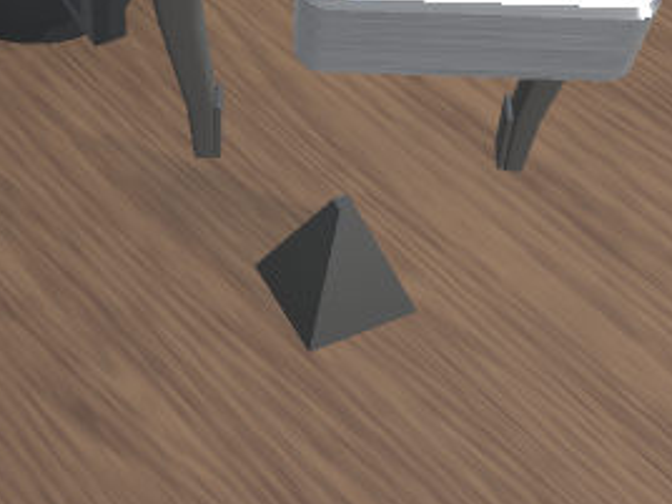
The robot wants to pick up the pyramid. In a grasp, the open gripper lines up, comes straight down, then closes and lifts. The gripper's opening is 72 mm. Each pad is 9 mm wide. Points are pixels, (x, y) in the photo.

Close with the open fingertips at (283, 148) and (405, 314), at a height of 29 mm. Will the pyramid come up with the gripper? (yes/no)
yes
